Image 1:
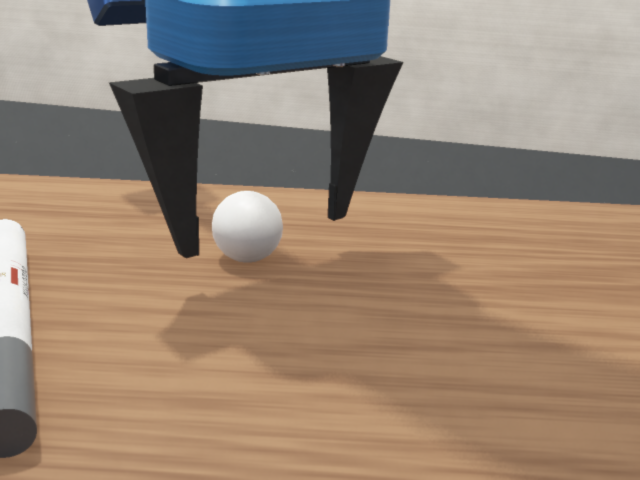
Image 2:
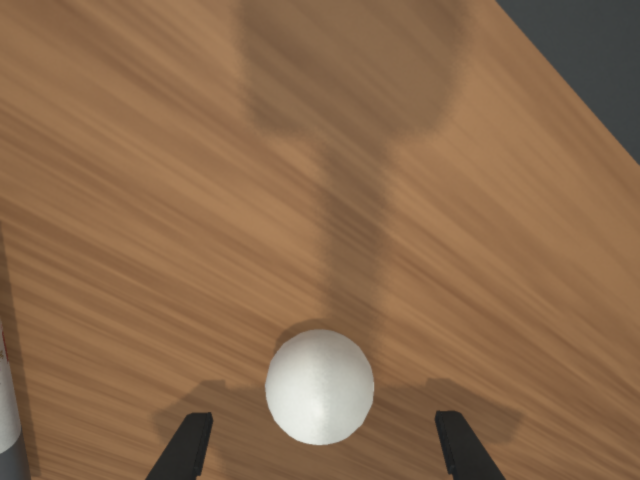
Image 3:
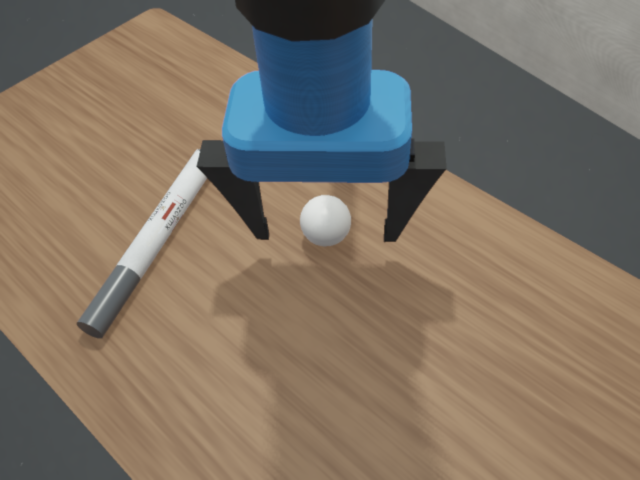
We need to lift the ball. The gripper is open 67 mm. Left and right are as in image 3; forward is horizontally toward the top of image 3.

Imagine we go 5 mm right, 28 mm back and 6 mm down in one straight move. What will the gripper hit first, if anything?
Nothing
